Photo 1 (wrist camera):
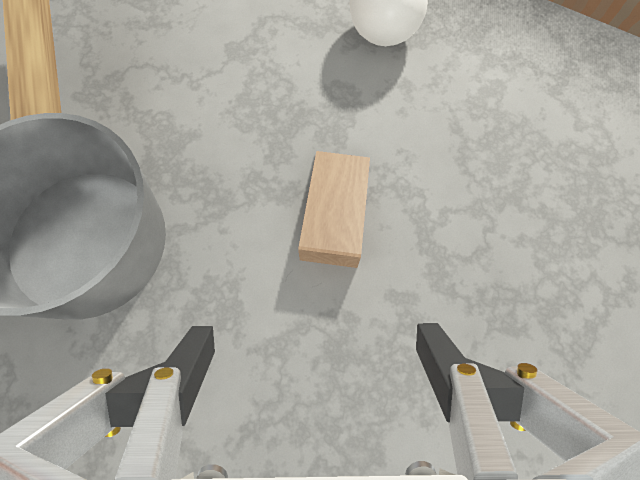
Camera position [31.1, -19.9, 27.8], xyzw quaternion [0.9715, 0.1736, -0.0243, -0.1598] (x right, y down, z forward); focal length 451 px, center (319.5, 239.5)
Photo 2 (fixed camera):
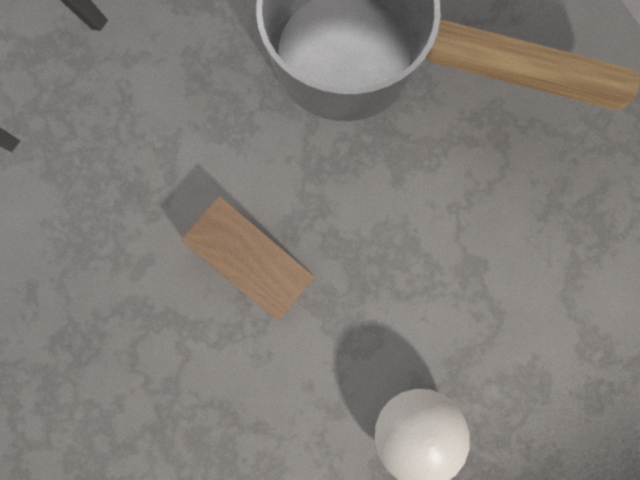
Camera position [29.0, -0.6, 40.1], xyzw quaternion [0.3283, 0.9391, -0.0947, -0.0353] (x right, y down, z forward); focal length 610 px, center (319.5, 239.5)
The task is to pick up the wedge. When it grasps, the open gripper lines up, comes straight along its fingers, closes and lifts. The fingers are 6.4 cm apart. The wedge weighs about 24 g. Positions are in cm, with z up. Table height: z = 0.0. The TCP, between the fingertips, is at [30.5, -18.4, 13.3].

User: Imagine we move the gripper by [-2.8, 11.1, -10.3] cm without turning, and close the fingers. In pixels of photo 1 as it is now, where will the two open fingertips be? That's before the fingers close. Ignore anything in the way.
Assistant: [282, 168] and [387, 167]

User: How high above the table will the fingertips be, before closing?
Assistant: 3.0 cm

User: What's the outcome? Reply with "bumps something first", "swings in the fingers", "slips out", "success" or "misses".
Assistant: misses

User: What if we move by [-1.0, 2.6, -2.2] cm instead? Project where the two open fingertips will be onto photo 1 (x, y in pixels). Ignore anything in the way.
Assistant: [230, 272] and [398, 271]

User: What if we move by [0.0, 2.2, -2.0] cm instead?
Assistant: [249, 290] and [421, 288]

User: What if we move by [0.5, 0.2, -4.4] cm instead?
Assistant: [250, 349] and [407, 348]

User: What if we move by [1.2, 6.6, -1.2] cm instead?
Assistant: [321, 189] and [487, 188]
